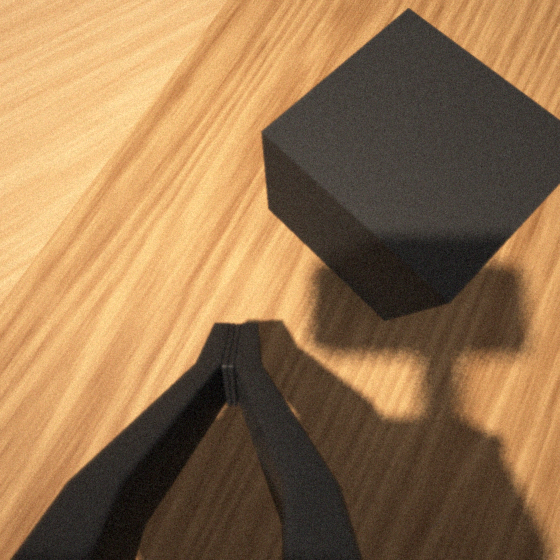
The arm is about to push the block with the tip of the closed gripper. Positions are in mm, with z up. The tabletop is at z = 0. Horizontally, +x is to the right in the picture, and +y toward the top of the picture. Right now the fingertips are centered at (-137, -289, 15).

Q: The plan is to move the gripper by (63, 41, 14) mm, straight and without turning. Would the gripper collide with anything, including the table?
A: Yes

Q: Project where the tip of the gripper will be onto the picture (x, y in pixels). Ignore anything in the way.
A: (448, 200)

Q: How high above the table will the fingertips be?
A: 28 mm

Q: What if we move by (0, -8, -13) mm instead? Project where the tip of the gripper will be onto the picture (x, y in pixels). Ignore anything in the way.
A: (242, 365)

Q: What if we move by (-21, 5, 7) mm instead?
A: (164, 323)

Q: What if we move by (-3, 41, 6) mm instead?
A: (229, 210)

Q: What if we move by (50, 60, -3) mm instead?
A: (382, 173)
